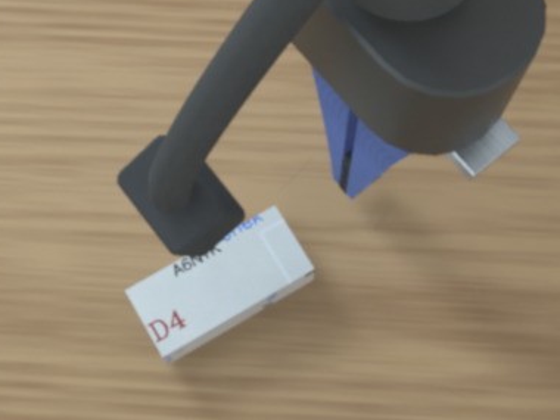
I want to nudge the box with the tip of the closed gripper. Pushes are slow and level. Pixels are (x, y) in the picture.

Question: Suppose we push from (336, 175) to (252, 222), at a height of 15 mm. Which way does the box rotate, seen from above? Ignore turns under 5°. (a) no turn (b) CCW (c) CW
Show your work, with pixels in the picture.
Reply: In the picture, it goes mostly left.
The center of mass is at (221, 285).
The push's line passes above the center of mass.
Pushing left, above the center of mass, turns it counterclockwise.
Answer: b
